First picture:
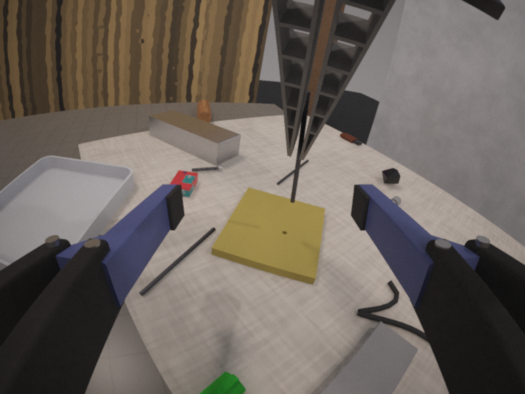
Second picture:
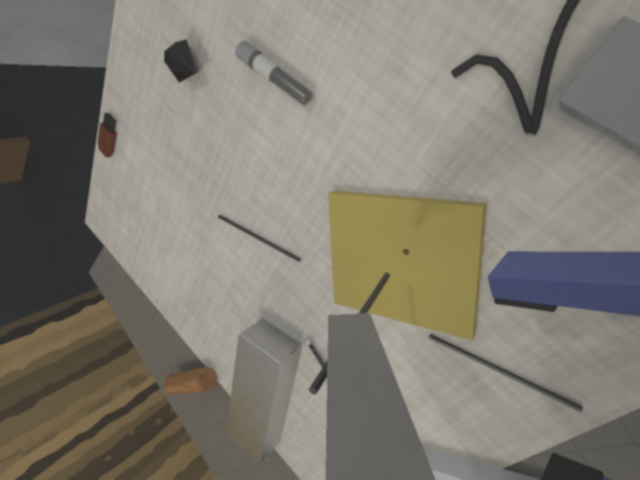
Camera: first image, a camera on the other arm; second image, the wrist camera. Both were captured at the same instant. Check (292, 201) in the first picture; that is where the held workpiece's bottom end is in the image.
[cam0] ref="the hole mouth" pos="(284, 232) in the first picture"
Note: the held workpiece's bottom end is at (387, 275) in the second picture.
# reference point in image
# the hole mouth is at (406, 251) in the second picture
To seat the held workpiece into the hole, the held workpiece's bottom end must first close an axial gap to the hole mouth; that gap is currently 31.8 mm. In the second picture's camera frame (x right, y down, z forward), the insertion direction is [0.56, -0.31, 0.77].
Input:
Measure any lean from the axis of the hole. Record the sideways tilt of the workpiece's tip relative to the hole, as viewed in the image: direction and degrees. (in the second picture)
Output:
Left, 8°

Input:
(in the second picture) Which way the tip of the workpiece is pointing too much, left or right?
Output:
It points too much to the left.

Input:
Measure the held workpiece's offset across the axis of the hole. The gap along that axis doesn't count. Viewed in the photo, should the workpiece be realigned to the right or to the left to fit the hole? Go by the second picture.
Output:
Left

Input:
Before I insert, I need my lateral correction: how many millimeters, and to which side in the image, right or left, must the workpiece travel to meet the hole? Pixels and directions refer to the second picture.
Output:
3 mm, left

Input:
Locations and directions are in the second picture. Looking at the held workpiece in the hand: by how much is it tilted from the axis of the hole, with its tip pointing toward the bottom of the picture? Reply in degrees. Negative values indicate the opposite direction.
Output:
-4

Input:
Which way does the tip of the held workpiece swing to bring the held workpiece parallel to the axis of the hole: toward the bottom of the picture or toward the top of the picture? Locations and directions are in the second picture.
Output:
down

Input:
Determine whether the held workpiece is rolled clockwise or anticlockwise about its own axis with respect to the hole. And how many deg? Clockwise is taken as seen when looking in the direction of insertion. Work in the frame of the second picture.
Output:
Unclear from this view: probably between 32° clockwise and 8° anticlockwise. I'd look again from closer, or from another side.
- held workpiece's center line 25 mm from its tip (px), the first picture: (296, 172)
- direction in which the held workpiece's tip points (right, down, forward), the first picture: [-0.05, 0.77, 0.63]
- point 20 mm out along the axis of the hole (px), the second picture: (391, 264)
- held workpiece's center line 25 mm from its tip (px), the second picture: (369, 301)
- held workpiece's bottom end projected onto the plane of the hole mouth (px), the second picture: (411, 253)
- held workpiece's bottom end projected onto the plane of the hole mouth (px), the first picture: (283, 235)
